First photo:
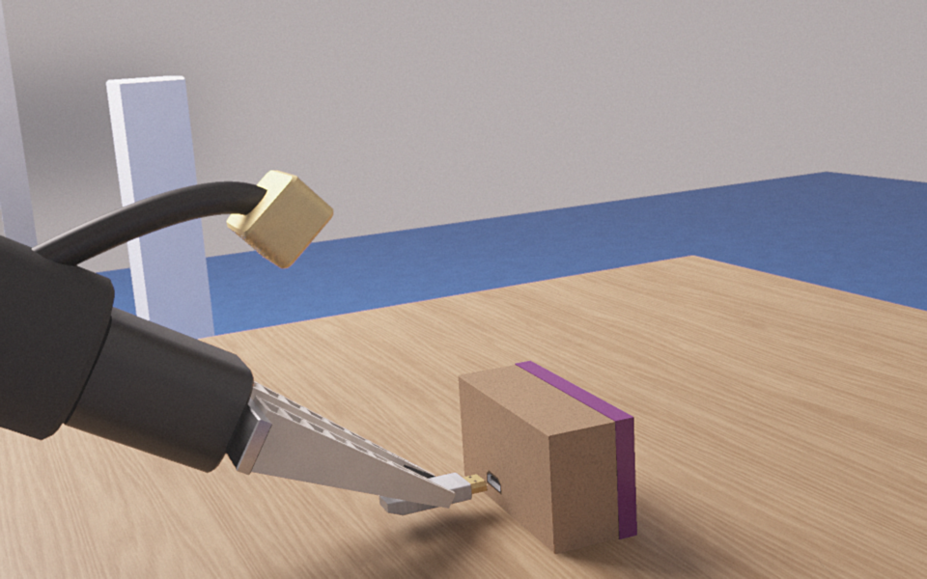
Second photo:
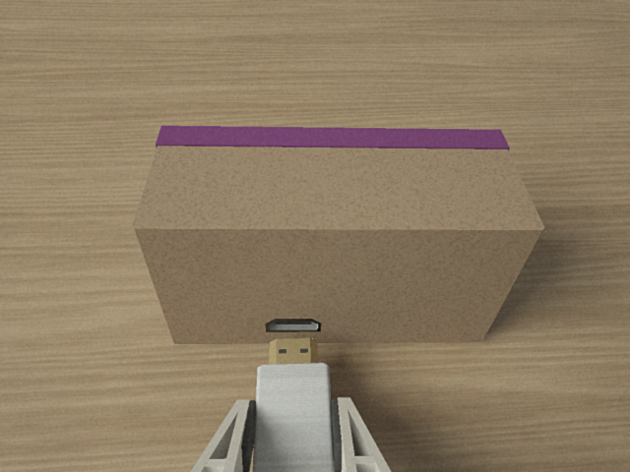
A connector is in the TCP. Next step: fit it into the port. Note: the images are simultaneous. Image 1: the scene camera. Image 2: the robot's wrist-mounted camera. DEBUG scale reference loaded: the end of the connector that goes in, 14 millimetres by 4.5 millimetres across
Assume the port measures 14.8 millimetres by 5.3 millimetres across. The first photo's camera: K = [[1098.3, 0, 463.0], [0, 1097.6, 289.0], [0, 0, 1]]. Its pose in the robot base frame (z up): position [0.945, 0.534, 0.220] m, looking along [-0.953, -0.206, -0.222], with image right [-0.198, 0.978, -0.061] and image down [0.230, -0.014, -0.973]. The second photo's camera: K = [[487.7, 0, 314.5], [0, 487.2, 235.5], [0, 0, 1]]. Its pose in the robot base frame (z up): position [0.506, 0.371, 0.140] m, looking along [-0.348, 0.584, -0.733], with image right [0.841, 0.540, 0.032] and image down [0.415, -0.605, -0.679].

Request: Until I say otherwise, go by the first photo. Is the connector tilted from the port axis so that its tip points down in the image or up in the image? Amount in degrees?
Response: 0 degrees
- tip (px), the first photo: (481, 481)
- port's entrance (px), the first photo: (493, 481)
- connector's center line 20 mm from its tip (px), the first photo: (442, 490)
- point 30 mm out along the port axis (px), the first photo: (435, 494)
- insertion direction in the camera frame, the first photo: [0.92, -0.14, 0.36]
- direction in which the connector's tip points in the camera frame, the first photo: [0.92, -0.15, 0.37]
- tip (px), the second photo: (293, 341)
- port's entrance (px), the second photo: (293, 325)
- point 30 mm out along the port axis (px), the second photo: (292, 422)
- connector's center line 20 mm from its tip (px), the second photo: (293, 407)
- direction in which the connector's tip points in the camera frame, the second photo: [-0.03, -0.74, 0.68]
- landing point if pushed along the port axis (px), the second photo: (293, 323)
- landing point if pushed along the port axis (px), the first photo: (493, 478)
